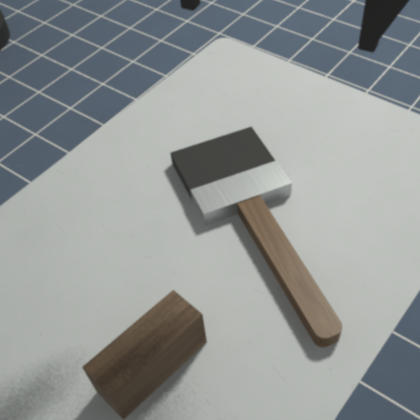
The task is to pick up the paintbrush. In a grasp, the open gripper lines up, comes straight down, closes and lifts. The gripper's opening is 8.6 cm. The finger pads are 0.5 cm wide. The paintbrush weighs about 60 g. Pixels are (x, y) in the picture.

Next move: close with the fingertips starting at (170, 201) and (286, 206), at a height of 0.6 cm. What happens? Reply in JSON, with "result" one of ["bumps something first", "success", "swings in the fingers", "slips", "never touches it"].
{"result": "success"}
